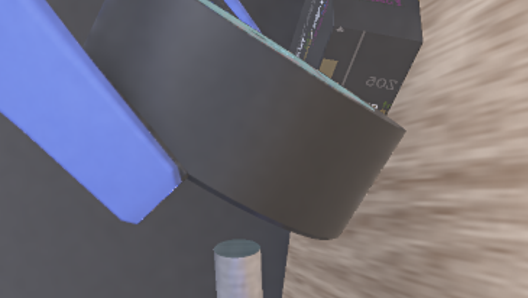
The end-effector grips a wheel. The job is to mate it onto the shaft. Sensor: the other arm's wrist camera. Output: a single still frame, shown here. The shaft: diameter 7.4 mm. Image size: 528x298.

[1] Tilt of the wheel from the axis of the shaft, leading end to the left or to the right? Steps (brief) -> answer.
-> Leading end at (209, 158)
10 mm back along its center line: (242, 99)
If it were straight, that would be at (204, 90)
The difference has a component of 37.0 px to the right
At about 6.81 px/mm, that's 37.0 / 6.81 = 5.4 mm
Its back end leans asin(5.4 / 10) = 33° that way, so its leading end points to the left
=> Left
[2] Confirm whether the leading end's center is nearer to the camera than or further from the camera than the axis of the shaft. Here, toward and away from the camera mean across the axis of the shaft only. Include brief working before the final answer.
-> Leading end at (209, 158), shaft at (237, 248)
Gap along the axis ≈ 13.3 mm
Pushed straight on, it lands at (214, 240)
Its miss has a component of 9.5 px further from the camera
Scale that way ≈ 2.47 px/mm
Offset = 9.5 / 2.47 = 3.8 mm
=> Further
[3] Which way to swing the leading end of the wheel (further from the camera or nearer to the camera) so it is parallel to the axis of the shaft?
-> Further
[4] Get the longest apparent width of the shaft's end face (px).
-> 47 px
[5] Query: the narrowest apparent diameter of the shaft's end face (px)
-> 18 px
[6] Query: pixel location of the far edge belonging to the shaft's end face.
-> (236, 239)
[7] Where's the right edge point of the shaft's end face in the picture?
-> (260, 247)
